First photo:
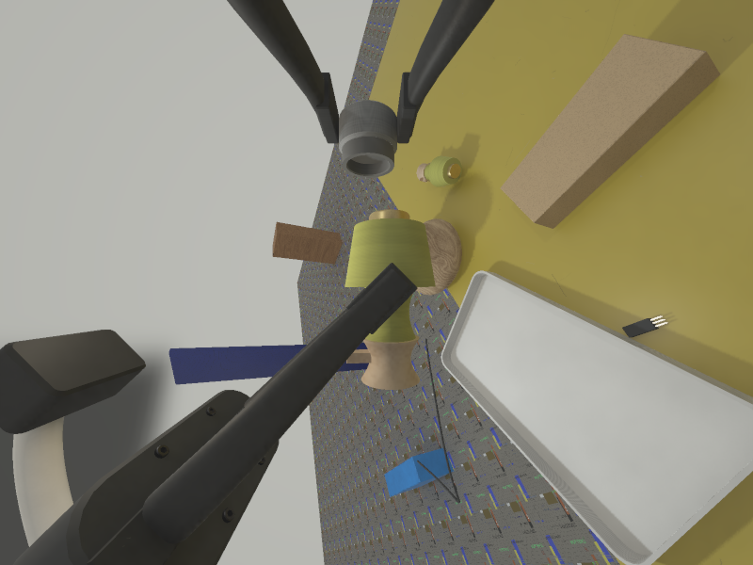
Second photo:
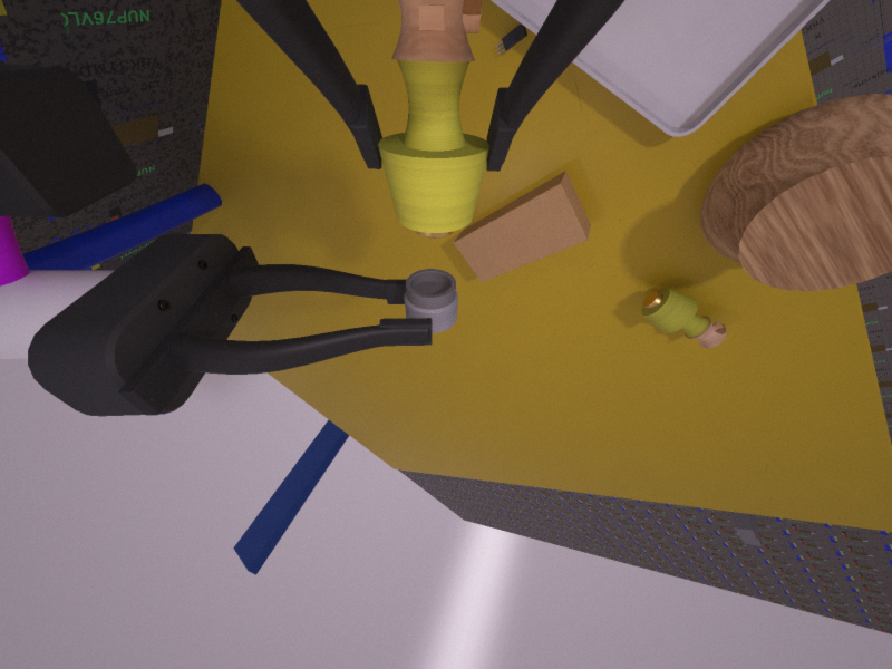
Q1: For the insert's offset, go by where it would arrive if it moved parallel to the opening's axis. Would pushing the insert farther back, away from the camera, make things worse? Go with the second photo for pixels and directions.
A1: Yes
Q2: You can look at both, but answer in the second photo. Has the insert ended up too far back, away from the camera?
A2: Yes
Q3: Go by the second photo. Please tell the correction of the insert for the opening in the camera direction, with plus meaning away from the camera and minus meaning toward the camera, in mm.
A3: -10.6 mm
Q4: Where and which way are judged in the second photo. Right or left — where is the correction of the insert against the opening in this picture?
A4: Left
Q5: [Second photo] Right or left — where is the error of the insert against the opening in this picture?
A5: Right
